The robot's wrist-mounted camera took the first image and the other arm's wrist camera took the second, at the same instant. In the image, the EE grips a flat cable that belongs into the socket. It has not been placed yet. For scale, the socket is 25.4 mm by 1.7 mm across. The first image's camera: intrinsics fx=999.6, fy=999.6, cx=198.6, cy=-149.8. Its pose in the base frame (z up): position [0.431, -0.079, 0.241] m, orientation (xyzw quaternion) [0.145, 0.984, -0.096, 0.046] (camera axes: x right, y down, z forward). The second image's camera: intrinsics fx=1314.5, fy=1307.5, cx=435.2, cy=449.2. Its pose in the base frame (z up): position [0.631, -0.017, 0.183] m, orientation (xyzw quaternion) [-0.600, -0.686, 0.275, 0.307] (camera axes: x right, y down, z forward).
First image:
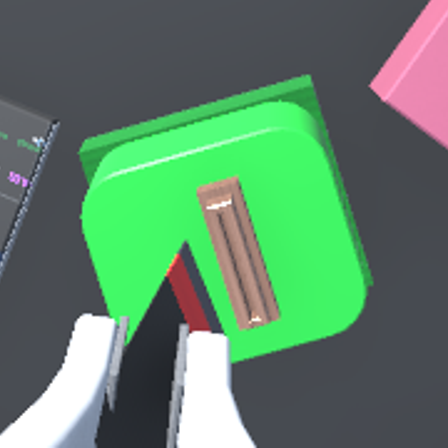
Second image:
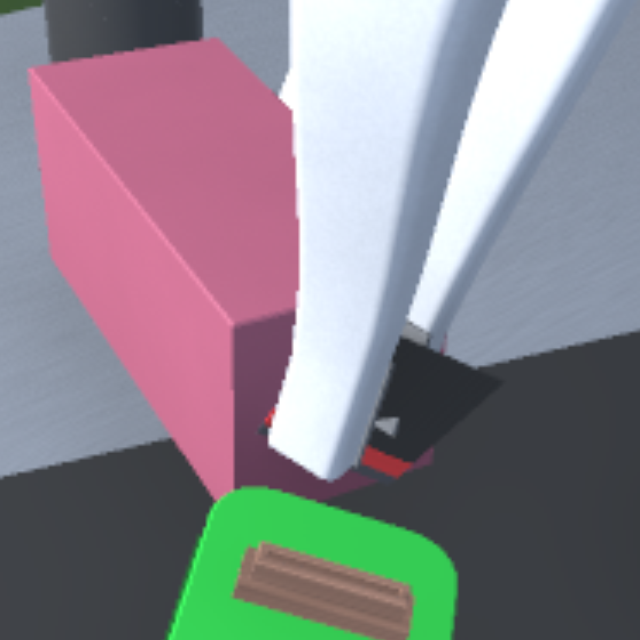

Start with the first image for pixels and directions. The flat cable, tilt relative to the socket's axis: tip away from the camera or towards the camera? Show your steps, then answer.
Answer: Tip at (207, 293)
30 mm back along its center line: (147, 415)
If it were straight, that would be at (199, 381)
The difference has a component of 46.8 px away from the camera
At about 5.78 px/mm, that's 46.8 / 5.78 = 8.1 mm
Its tail end leans asin(8.1 / 30) = 16° that way, so its tip points towards the camera
=> towards
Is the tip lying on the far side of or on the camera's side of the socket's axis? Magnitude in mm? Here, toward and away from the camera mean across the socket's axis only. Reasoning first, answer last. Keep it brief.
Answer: The first image: tip at (207, 293), socket at (238, 266)
The second image: tip at (324, 458), socket at (335, 572)
Let g be the gap along the axis, d the offset away from the first image's camera, and s the offset to the right in the first image
s ≈ -6.2 mm
In the first image it looks 5.0 mm out along the axis: 0.43 g + 0.9 d + 0.03 s = 5.0
In the second image it looks 17.0 mm out along the axis: 0.68 g - 0.15 d + 0.71 s = 17.0
Solving: g = 29.6 mm, d = -8.4 mm
=> 8.4 mm to the camera's side
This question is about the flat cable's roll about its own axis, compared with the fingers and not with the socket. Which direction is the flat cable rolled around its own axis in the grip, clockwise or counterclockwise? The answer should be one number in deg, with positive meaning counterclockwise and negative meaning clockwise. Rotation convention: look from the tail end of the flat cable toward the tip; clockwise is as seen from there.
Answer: +29
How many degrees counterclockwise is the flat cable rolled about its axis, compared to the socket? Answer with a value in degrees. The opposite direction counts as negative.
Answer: +1
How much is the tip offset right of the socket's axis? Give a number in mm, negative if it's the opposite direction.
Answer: -6.2
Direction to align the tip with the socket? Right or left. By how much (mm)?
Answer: 6.2 mm right
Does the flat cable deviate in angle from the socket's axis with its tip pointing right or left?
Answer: right
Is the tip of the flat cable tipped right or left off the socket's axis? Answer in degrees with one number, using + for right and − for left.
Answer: +16
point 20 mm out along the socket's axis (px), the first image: (237, 311)
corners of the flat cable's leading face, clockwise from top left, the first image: (185, 242), (187, 241), (228, 342), (225, 343)
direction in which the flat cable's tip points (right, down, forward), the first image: [0.34, -0.30, 0.89]
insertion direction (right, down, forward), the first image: [0.05, -0.05, 1.00]
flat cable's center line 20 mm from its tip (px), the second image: (367, 412)
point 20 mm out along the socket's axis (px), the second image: (365, 501)
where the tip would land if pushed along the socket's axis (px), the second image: (281, 569)
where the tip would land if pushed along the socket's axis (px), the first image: (212, 229)
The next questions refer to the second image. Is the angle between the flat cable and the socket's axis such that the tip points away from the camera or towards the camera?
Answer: away
